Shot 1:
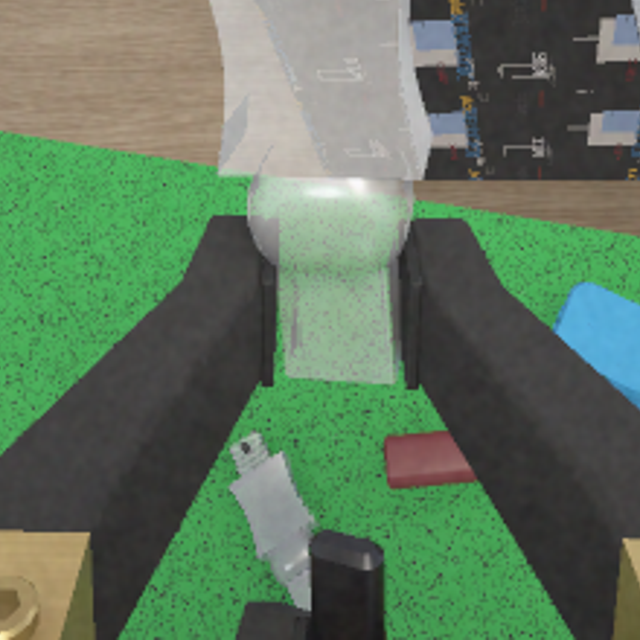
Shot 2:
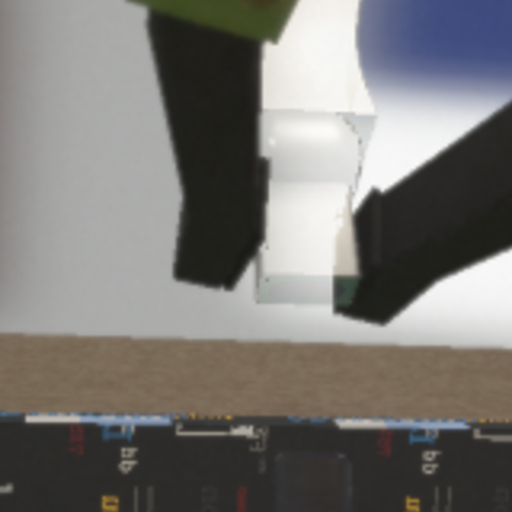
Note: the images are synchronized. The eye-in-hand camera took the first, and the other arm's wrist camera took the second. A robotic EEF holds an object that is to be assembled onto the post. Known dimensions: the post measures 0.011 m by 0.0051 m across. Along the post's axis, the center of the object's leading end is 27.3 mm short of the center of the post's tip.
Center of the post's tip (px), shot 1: (346, 541)
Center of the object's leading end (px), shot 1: (345, 360)
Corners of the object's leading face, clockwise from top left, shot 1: (300, 336), (404, 343), (395, 386), (284, 378)
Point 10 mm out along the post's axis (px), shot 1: (344, 480)
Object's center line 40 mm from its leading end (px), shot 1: (321, 85)
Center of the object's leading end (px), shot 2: (306, 291)
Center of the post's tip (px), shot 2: (309, 455)
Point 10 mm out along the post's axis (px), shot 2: (308, 388)
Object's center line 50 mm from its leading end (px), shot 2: (289, 49)
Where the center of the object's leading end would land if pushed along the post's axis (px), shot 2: (309, 460)
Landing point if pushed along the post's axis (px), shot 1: (350, 529)

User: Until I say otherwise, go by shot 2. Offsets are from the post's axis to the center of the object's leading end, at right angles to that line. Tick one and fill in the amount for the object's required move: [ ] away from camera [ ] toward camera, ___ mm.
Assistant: Toward camera, 2 mm

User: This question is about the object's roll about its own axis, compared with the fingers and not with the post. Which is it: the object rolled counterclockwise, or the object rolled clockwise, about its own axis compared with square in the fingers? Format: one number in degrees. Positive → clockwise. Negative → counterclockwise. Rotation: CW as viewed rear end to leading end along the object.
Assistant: 13

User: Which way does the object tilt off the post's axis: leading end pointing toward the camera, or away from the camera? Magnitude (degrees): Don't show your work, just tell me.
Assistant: Away, 1°

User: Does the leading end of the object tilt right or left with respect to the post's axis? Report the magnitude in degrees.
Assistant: Right, 3°

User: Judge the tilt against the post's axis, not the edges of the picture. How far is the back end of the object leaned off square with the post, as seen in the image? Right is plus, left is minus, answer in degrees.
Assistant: -3°

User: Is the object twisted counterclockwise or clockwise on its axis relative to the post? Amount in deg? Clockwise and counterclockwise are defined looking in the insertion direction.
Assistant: Counterclockwise, 7°

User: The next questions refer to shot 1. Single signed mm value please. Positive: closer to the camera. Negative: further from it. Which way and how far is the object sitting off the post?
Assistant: -2

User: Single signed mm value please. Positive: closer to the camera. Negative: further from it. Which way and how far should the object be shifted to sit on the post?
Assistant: 2
